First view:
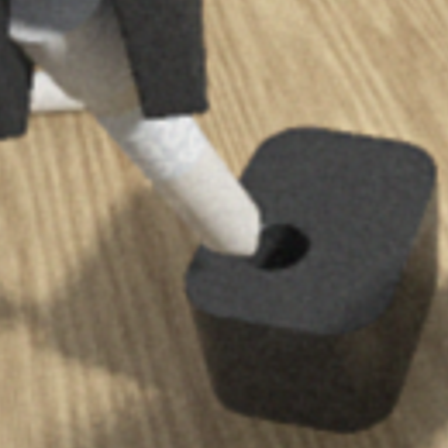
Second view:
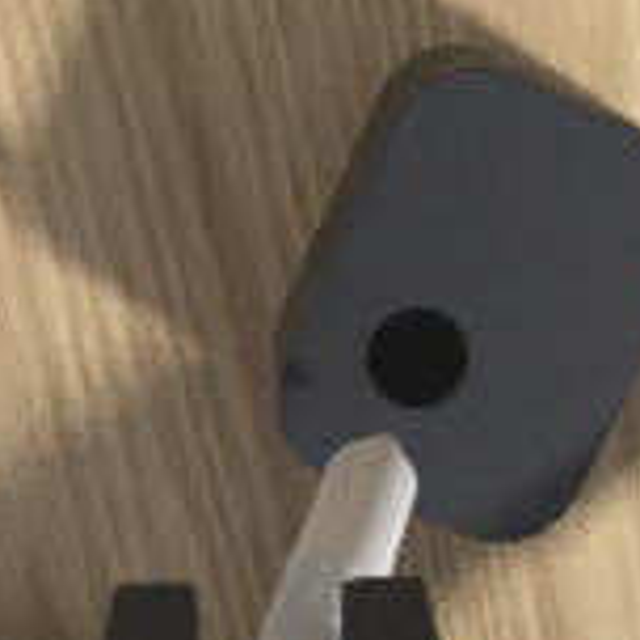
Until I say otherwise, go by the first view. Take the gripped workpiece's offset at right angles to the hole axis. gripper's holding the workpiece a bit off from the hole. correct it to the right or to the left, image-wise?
to the right

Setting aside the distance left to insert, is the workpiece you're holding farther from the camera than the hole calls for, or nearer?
Nearer

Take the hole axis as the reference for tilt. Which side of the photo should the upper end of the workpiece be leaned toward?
The right.

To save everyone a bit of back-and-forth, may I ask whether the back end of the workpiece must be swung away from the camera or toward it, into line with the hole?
Away

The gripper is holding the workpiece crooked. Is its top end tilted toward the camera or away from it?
toward
